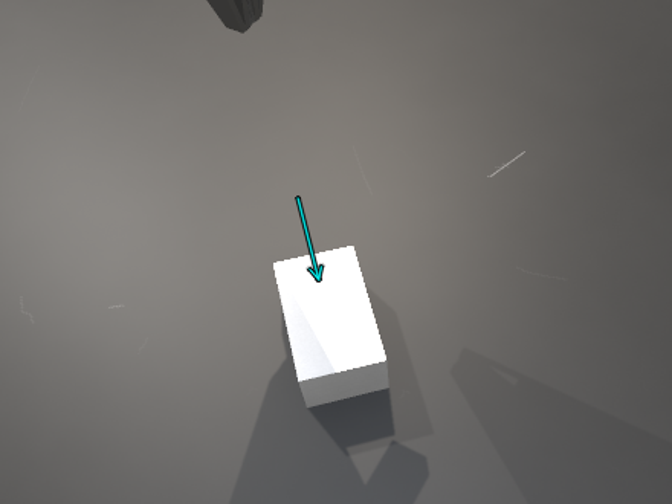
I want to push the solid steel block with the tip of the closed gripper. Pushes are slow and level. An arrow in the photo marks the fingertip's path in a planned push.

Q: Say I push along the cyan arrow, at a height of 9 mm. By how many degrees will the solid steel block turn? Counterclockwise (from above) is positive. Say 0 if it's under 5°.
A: 0
